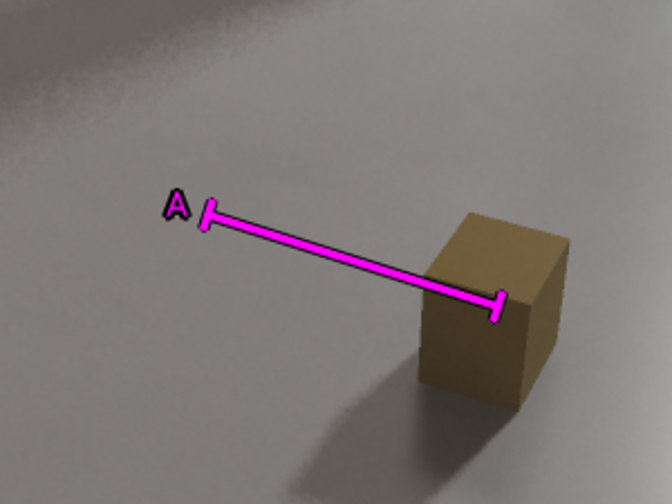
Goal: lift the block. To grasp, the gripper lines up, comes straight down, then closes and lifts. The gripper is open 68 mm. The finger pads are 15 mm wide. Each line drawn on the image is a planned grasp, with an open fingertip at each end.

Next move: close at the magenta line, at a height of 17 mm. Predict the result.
A finger hits the block on the way in.
